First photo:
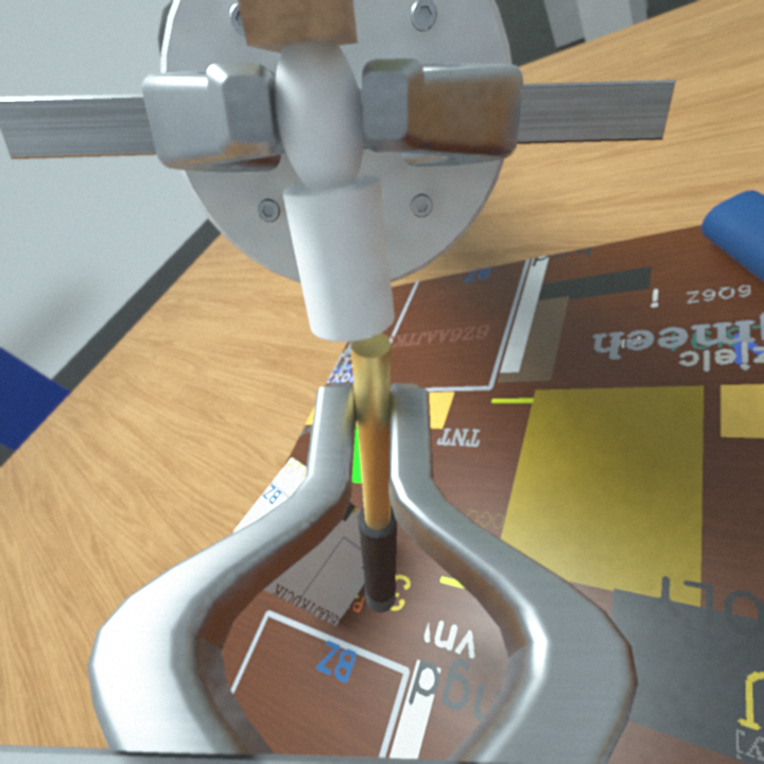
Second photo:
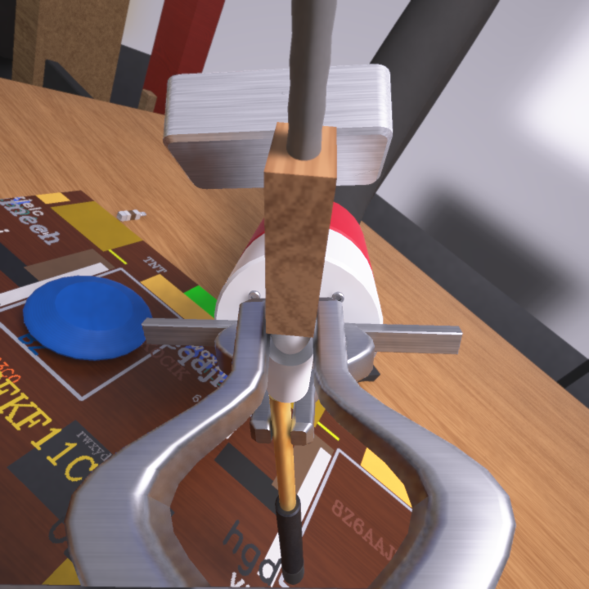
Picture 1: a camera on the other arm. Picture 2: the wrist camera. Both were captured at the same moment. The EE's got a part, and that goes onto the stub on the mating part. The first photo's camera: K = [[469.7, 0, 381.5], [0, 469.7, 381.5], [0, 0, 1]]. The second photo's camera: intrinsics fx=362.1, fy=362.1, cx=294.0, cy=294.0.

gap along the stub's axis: 0.0040 m

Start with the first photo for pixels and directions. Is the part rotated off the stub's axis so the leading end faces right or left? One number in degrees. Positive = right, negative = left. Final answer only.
5
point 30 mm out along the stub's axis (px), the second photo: (272, 302)
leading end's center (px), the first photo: (353, 322)
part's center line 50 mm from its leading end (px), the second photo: (297, 237)
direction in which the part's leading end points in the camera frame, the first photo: [0.11, 0.84, 0.54]
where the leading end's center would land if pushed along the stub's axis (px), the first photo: (354, 343)
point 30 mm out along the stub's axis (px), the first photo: (361, 124)
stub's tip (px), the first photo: (370, 344)
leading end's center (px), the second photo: (287, 383)
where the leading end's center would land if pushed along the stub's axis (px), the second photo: (287, 393)
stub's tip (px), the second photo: (279, 392)

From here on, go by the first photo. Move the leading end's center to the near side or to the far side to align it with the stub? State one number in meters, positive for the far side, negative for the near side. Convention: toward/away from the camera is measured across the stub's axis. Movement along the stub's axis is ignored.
-0.0003

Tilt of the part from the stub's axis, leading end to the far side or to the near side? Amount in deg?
near side, 15 degrees

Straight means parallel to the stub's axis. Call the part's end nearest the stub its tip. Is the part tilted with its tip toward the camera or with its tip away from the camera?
It's tilted 15° with its tip toward the camera.
